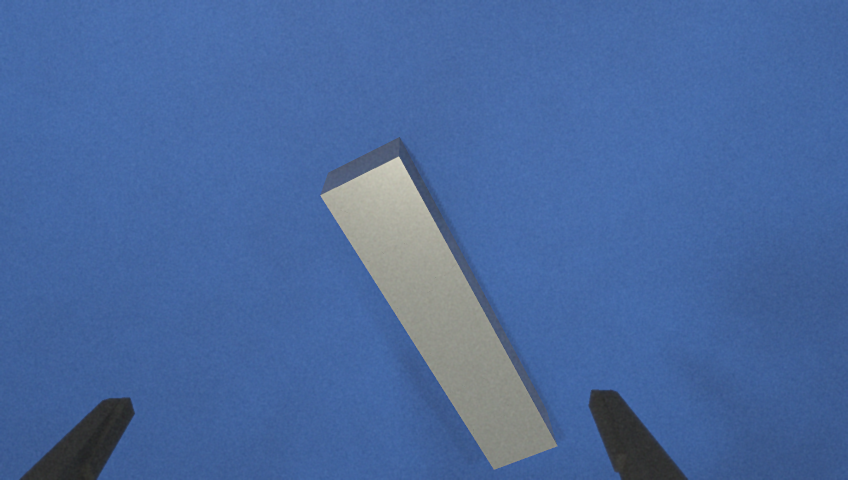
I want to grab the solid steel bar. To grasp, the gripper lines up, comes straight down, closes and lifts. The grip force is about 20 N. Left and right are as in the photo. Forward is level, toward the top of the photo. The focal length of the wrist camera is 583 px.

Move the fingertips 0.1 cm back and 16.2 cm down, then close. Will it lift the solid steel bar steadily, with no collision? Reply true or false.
false

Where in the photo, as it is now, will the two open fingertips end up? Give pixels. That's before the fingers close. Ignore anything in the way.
(282, 157) and (491, 156)
